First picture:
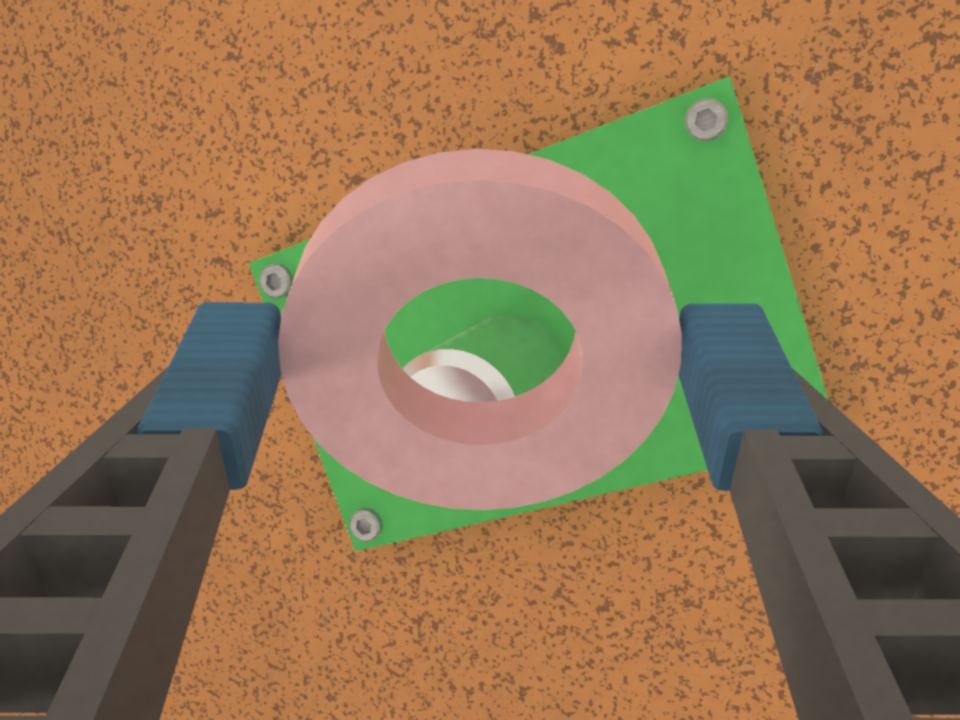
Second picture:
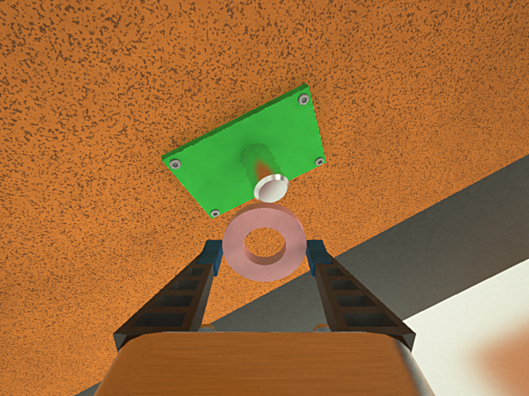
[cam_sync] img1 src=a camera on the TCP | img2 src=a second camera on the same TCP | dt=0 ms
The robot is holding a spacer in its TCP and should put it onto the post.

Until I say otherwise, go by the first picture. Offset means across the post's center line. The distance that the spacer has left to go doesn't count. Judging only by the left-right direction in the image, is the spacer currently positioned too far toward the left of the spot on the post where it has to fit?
No
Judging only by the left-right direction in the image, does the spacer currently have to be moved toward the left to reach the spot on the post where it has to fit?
Yes
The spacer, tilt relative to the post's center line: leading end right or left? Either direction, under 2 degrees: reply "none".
Left
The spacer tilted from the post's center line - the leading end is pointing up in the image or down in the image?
Up
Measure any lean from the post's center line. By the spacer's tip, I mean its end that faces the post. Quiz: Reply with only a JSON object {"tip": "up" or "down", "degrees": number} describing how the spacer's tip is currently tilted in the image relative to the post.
{"tip": "up", "degrees": 23}
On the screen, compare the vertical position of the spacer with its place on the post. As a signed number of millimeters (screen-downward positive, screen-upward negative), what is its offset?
-18 mm
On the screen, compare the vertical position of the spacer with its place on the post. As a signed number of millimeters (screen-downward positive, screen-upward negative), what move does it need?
+18 mm
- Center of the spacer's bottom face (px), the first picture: (480, 326)
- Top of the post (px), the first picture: (447, 422)
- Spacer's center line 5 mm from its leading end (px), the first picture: (480, 350)
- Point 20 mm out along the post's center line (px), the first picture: (394, 465)
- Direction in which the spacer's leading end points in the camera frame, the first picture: [0.00, -0.58, 0.81]
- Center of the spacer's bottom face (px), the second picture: (264, 239)
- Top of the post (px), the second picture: (272, 191)
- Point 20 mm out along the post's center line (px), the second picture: (285, 215)
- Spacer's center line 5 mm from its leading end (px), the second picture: (264, 243)
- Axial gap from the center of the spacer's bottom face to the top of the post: 18 mm
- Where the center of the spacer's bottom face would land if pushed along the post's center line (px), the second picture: (255, 216)
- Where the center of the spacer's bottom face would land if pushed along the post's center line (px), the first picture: (518, 305)
